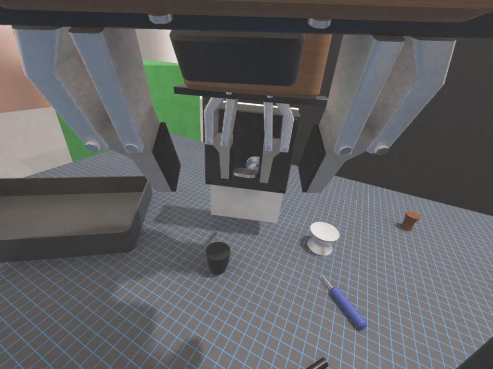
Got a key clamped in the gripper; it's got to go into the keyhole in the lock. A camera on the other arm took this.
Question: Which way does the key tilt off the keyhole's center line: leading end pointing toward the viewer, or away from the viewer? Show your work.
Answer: Leading end at (255, 164)
50 mm back along its center line: (243, 173)
If it were straight, that would be at (251, 184)
The difference has a component of 7.8 px toward the viewer
At about 0.84 px/mm, that's 7.8 / 0.84 = 9.3 mm
Its tail end leans asin(9.3 / 50) = 11° that way, so its leading end points away from the viewer
=> Away

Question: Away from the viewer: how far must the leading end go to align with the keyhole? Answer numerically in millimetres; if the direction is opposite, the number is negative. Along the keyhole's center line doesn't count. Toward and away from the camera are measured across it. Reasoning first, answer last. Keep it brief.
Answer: Leading end at (255, 164), keyhole at (255, 165)
Gap along the axis ≈ 2.7 mm
Pushed straight in, it lands at (255, 163)
Its miss has a component of 1.7 px toward the viewer
Scale that way ≈ 0.72 px/mm
Offset = 1.7 / 0.72 = 2.4 mm
=> 2.4

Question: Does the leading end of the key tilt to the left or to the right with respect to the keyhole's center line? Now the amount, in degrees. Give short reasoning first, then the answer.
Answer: Leading end at (255, 164)
50 mm back along its center line: (243, 173)
If it were straight, that would be at (251, 184)
The difference has a component of 9.4 px to the left
At about 0.95 px/mm, that's 9.4 / 0.95 = 9.9 mm
Its tail end leans asin(9.9 / 50) = 11° that way, so its leading end points to the right
=> 11 degrees right
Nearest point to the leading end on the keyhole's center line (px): (255, 166)
